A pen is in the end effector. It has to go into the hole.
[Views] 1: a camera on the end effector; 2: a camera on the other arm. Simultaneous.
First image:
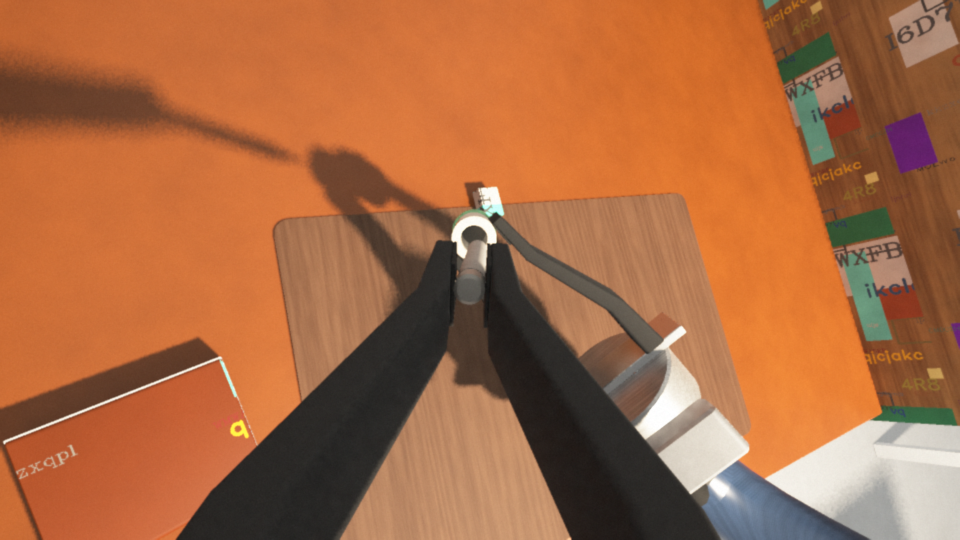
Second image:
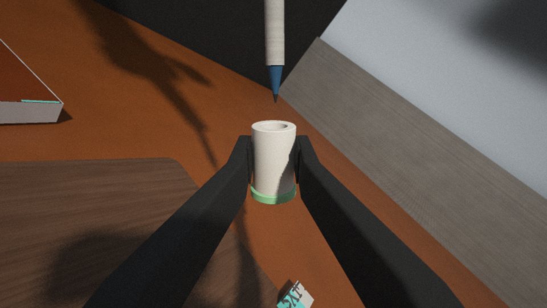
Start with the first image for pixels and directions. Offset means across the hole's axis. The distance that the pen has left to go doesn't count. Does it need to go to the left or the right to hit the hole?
left

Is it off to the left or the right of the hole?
right

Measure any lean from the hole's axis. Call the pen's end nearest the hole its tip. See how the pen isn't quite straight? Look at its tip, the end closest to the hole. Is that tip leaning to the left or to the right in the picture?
Right

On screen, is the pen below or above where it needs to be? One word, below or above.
below

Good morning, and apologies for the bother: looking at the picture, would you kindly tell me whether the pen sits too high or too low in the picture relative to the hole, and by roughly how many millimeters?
Too low, by 1.5 mm
